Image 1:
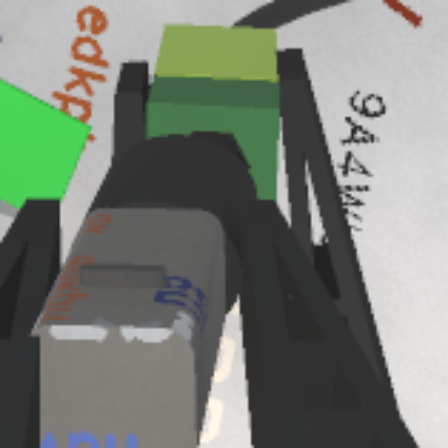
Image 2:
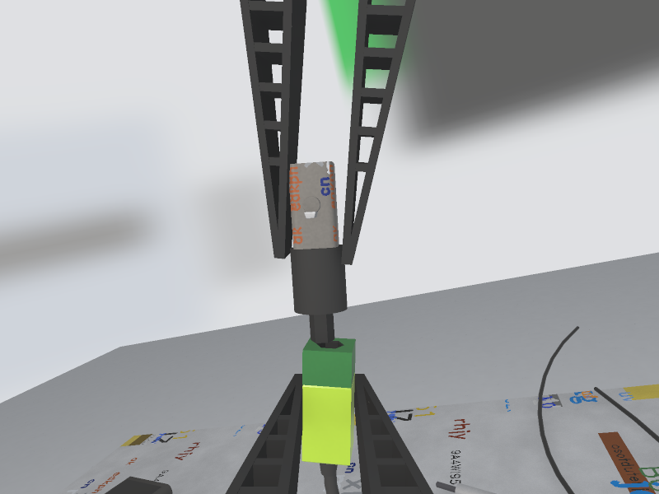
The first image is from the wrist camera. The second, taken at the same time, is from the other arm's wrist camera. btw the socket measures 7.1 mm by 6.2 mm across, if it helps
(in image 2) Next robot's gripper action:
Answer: Tilt the grasped insert's rear end 4° right, pivoting on its tip. Roll it 3° clockwise, as seen from its rear end. Shift the grasped insert 2.1 mm right. Then slide it straight in.
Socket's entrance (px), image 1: [211, 164]
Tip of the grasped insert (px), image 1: [189, 165]
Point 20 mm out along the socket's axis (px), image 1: [205, 242]
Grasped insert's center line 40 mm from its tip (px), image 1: [129, 344]
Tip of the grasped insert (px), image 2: [322, 340]
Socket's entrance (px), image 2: [330, 344]
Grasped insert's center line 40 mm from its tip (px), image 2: [313, 197]
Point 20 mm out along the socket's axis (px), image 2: [331, 273]
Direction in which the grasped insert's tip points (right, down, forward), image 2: [0.06, 0.99, 0.09]
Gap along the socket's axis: 1.1 mm
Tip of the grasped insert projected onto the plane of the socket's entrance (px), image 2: [322, 343]
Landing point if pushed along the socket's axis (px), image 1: [190, 162]
